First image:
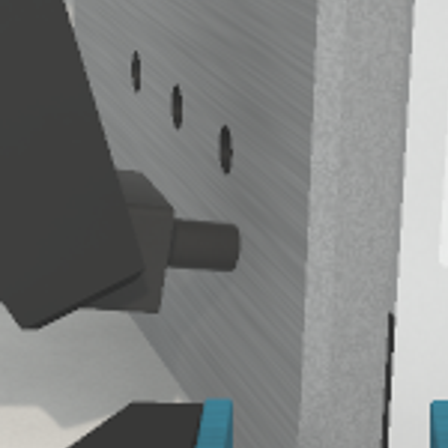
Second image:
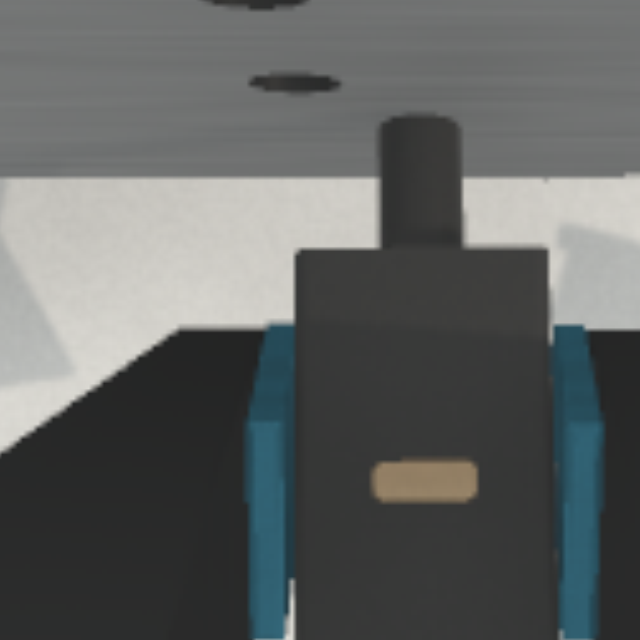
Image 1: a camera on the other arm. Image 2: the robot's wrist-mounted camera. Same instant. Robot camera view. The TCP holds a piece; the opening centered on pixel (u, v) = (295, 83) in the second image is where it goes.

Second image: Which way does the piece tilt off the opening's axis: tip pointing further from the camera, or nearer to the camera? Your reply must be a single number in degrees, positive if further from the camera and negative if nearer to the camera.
7
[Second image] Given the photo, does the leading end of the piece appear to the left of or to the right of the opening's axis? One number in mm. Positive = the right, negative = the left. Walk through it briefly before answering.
Tip at (419, 127), opening at (295, 83)
Gap along the axis ≈ 1.0 mm
Pushed straight in, it lands at (419, 113)
Its miss has a component of 124.4 px to the right
Scale that way ≈ 13.85 px/mm
Offset = 124.4 / 13.85 = 9.0 mm
=> 9.0
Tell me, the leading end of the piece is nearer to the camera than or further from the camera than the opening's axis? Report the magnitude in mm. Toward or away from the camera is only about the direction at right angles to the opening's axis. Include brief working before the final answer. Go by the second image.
The second image: tip at (419, 127), opening at (295, 83)
The first image: tip at (232, 248), opening at (225, 149)
Let g be the gap along the axis, d the offset away from the second image's camera, and s the offset to the right in the second image
s ≈ 9.0 mm
In the second image it looks 3.0 mm out along the axis: 0.98 g + 0.2 d - 0.01 s = 3.0
In the first image it looks 12.5 mm across the axis (down is positive): 0.96 d + 0.29 s = 12.5
Solving: g = 1.1 mm, d = 10.3 mm
=> 10.3 mm further
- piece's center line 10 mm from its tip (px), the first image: (157, 241)
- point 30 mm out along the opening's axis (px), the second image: (289, 514)
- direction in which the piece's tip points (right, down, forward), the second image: [-0.02, -0.98, 0.22]
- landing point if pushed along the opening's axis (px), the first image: (240, 247)
